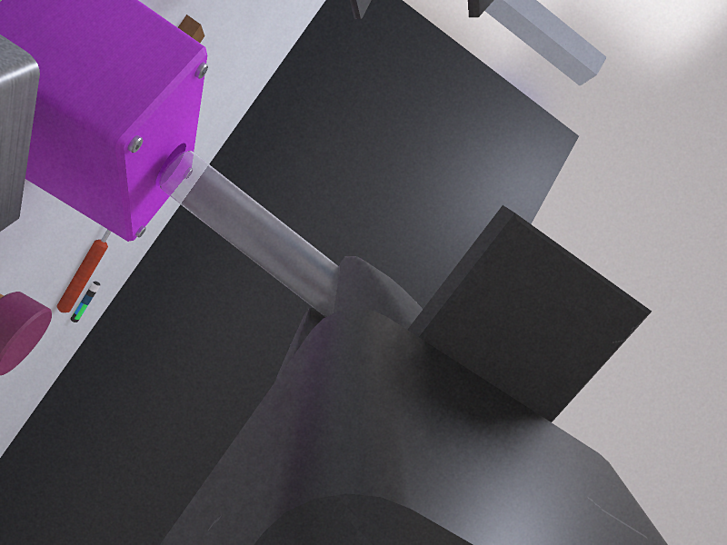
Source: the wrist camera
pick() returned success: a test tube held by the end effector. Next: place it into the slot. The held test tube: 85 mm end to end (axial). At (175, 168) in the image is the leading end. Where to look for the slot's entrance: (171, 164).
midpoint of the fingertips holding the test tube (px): (338, 293)
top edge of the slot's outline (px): (185, 143)
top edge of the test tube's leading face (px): (188, 151)
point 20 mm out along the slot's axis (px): (217, 195)
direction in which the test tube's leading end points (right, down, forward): [-0.78, -0.62, -0.05]
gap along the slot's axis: 4.0 mm
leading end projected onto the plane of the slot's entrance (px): (165, 162)

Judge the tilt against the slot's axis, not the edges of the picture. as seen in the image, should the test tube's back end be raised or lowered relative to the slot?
it should be raised.

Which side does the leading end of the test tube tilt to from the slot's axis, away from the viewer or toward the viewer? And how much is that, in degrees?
6° away

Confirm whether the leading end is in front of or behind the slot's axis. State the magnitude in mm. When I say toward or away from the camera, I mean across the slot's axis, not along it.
8.8 mm in front

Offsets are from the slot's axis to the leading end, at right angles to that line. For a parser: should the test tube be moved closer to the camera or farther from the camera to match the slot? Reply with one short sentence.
It should be moved farther from the camera.
